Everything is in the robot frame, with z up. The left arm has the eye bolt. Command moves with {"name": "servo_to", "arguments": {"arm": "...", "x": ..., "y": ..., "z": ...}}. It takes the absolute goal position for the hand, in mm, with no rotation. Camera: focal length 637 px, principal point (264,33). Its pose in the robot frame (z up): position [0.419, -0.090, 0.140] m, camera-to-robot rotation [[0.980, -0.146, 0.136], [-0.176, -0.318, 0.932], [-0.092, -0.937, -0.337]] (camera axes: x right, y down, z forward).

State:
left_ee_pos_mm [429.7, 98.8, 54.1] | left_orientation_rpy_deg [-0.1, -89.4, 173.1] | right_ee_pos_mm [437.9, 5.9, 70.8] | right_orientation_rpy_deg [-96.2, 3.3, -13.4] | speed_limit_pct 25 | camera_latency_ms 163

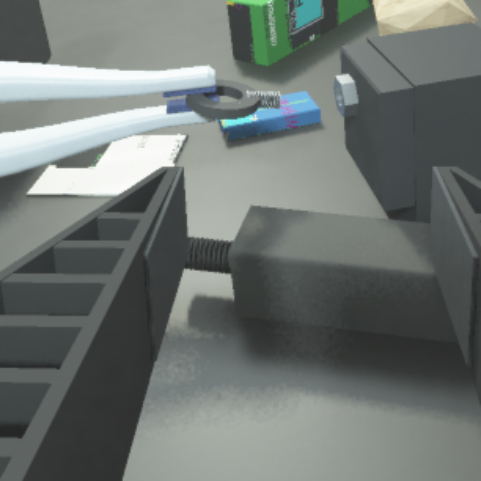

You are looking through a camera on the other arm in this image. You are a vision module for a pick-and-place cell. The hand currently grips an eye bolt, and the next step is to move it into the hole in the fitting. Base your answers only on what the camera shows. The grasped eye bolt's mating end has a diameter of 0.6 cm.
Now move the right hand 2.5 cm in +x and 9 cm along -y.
{"name": "servo_to", "arguments": {"arm": "right", "x": 462.9, "y": -84.1, "z": 70.8}}
